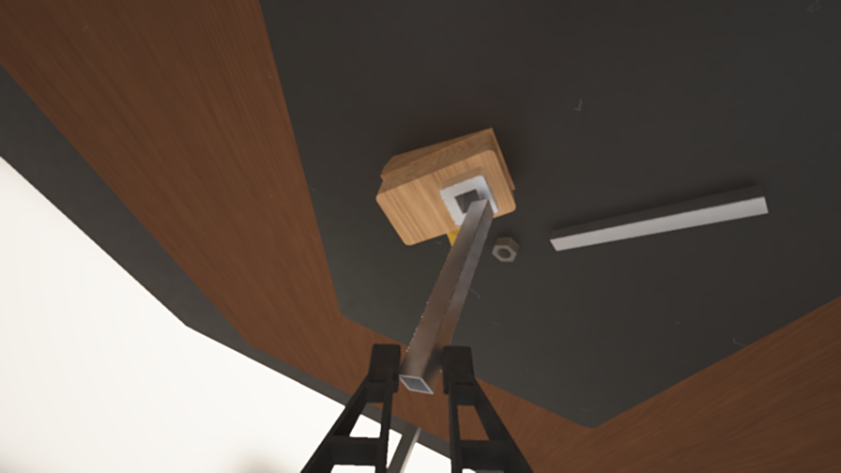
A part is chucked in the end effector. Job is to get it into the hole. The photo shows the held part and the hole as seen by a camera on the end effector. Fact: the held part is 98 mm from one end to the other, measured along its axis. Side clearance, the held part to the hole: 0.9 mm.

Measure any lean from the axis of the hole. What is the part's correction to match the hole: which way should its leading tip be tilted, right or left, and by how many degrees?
Left, 15 degrees
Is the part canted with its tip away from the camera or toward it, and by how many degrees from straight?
Tip toward the camera, 4°
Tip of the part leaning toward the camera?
Yes
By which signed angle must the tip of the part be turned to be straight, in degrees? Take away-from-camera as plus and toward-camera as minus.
+4°
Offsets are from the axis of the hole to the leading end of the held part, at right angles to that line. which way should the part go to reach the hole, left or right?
left
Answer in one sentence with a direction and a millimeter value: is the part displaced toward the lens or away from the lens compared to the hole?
It is displaced 1.3 mm away from the lens.
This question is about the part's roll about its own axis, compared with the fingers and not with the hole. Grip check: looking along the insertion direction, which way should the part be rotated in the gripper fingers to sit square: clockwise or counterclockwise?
Clockwise
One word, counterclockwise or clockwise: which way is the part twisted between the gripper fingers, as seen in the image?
counterclockwise
